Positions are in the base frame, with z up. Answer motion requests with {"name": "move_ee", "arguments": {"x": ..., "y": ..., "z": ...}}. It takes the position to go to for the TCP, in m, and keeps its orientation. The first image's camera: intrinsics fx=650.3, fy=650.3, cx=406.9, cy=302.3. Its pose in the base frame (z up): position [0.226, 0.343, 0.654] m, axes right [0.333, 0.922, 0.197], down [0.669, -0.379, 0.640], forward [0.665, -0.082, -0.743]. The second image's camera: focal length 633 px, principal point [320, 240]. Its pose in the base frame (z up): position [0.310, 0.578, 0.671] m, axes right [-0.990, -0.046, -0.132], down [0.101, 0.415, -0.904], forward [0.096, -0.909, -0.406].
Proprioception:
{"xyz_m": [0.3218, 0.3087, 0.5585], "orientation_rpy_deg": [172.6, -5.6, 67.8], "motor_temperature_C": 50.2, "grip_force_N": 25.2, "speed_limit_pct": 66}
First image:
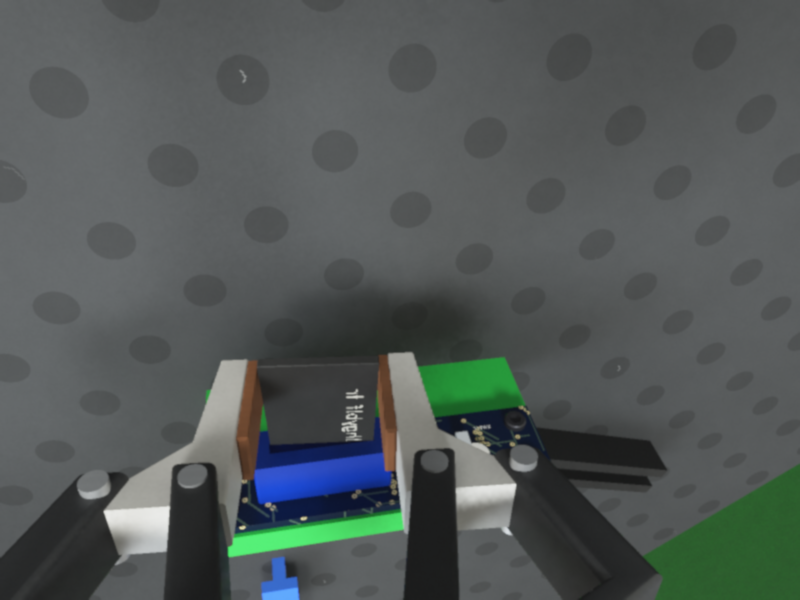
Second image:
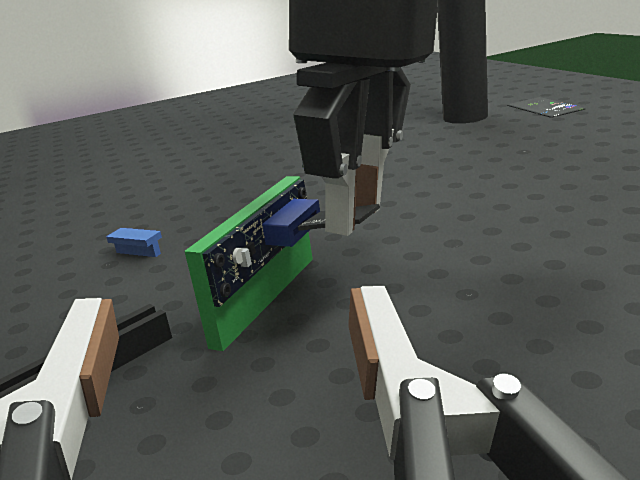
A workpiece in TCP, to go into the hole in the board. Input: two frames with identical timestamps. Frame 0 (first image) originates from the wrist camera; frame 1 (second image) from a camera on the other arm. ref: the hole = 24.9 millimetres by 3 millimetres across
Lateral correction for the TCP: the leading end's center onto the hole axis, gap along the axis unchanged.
{"name": "move_ee", "arguments": {"x": 0.3218, "y": 0.3087, "z": 0.5574}}
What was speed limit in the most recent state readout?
66%
